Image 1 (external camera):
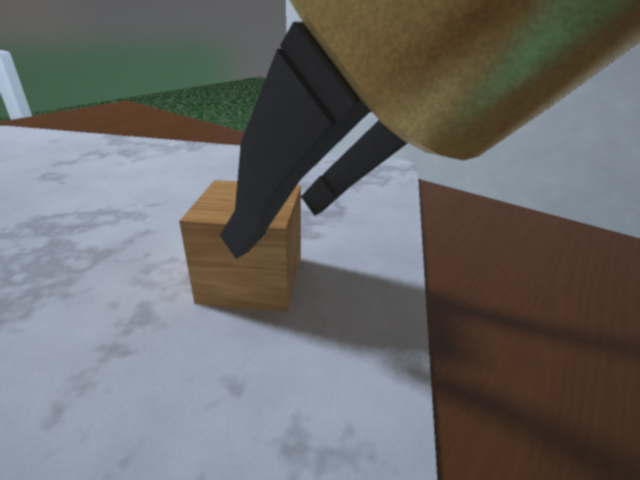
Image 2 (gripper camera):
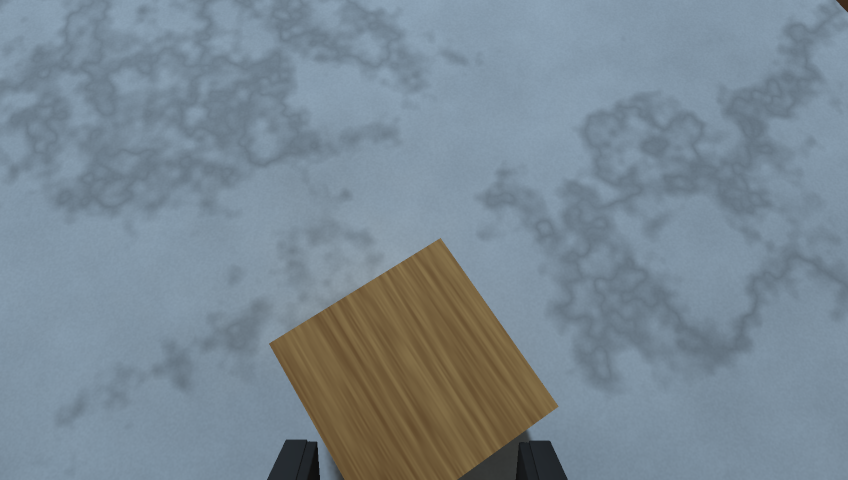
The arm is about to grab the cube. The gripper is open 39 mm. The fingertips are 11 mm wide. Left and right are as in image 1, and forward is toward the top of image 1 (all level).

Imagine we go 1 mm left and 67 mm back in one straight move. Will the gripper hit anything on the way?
No.
